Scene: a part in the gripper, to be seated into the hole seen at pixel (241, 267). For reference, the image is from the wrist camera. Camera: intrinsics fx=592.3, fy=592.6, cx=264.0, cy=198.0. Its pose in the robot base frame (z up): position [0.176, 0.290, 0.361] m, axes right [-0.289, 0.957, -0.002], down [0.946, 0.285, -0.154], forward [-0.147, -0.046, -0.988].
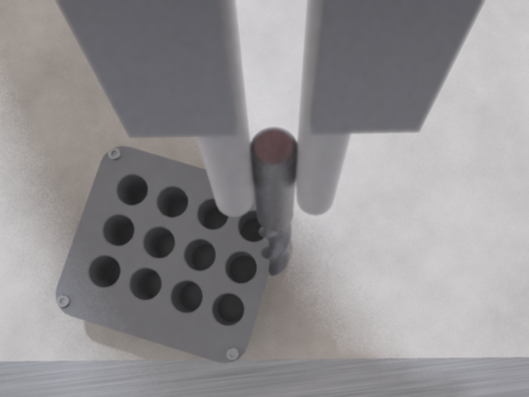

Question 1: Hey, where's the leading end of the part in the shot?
(275, 263)
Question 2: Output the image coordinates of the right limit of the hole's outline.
(256, 267)
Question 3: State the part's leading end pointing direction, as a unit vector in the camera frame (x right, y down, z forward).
[0.02, 0.34, 0.94]
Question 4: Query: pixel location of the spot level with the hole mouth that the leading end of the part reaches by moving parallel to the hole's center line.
(275, 264)
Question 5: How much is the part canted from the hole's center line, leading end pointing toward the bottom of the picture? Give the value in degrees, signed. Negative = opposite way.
11
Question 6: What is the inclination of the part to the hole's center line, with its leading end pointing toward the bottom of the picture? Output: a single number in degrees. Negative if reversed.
11
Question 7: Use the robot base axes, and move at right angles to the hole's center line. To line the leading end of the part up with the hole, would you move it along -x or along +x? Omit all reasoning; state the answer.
+x
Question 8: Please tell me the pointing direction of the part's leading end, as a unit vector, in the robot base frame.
[0.18, 0.08, -0.98]
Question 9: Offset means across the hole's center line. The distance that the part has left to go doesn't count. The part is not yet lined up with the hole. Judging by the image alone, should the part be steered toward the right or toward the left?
Toward the left
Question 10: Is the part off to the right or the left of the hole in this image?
The right
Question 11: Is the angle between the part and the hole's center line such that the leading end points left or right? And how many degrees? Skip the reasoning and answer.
1° right
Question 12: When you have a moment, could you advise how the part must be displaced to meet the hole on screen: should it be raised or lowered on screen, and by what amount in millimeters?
Lowered, 1.3 mm
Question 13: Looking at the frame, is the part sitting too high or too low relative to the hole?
Too high
